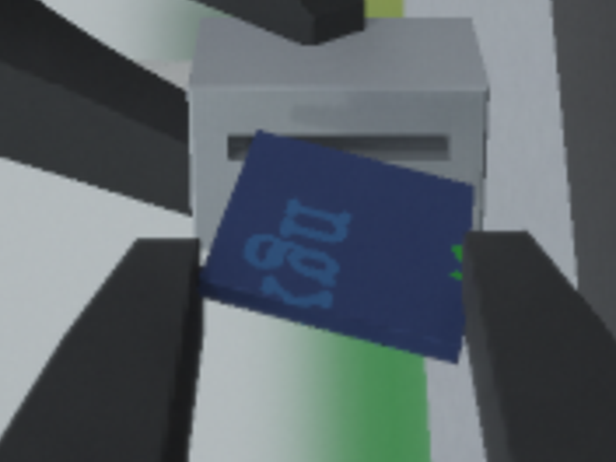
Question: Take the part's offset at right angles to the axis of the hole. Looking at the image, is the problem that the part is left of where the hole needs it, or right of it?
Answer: It's right of it.

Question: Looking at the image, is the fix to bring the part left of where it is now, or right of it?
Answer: The fix is to bring it left.

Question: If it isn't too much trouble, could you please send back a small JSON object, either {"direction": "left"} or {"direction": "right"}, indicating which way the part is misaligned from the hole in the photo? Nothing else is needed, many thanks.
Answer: {"direction": "right"}

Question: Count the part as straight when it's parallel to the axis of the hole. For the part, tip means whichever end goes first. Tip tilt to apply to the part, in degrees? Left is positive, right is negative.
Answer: +7°

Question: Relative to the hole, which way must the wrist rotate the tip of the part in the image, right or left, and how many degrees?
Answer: Left, 7 degrees

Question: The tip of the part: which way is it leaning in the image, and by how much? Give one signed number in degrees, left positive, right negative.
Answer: -7°

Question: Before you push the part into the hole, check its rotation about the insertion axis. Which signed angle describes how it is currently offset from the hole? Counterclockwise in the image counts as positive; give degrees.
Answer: -13°

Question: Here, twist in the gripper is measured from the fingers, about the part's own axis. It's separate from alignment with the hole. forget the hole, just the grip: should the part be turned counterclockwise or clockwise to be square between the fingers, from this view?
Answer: counterclockwise

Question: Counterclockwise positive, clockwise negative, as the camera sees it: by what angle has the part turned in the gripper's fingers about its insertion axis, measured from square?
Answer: -14°

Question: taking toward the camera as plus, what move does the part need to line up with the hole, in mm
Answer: -1.8 mm
